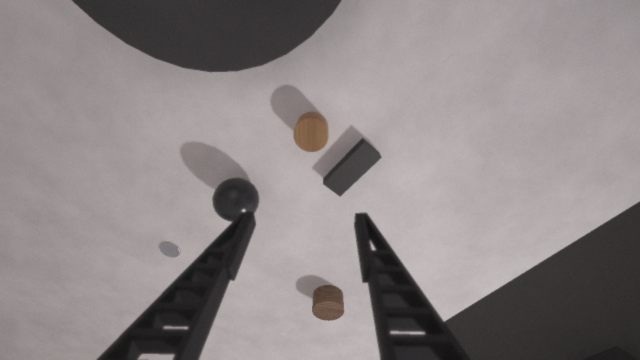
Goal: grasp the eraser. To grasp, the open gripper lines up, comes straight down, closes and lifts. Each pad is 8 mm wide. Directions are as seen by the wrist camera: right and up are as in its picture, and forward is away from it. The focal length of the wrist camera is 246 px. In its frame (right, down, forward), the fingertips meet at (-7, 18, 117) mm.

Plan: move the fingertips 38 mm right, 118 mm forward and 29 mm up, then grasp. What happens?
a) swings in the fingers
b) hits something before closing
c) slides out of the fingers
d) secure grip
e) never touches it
d

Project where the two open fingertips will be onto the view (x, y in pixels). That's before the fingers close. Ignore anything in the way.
(327, 168) and (376, 168)

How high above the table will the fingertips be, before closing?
8 mm

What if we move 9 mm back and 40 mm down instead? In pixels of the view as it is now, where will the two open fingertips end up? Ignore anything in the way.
(250, 311) and (357, 313)

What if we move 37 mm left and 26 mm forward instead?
(204, 211) and (284, 212)

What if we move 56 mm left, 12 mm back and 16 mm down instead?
(117, 260) and (226, 261)

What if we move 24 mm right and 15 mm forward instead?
(307, 213) and (395, 214)
